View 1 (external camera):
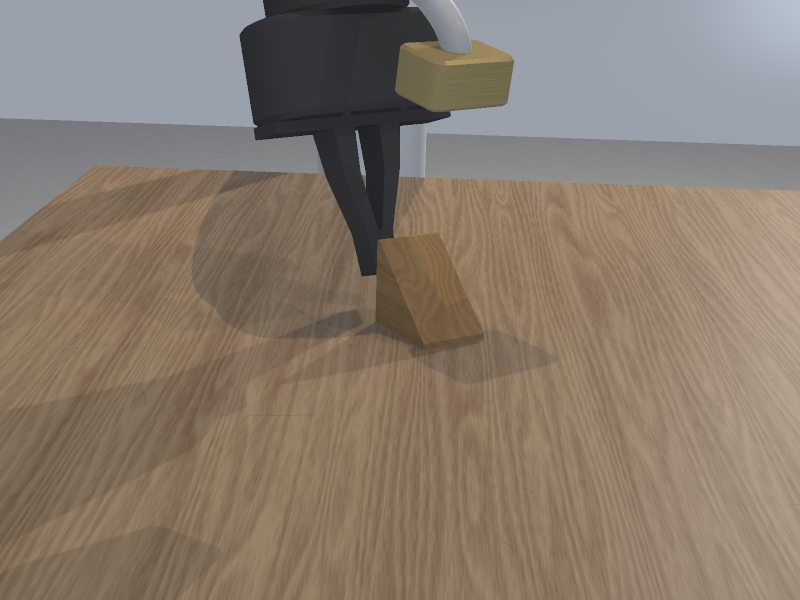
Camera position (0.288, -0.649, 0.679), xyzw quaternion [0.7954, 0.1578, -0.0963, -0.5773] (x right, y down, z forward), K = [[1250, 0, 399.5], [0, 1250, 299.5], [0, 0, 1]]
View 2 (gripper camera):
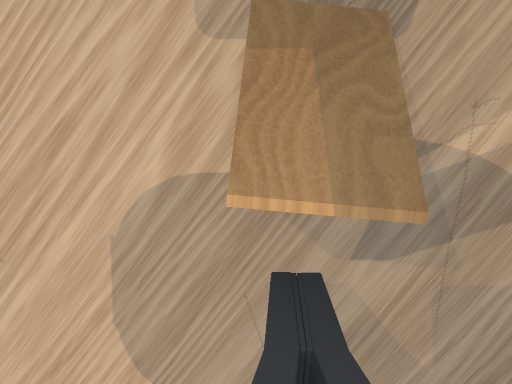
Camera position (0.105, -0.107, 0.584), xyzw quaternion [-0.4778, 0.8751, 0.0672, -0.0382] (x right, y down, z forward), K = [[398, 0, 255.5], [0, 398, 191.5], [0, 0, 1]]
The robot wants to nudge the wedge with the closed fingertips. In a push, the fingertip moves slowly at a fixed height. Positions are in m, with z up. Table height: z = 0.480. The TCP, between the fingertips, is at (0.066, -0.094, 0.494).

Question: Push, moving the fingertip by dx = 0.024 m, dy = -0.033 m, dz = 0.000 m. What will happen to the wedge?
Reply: It slides, and turns counterclockwise by about 25° (seen from above).
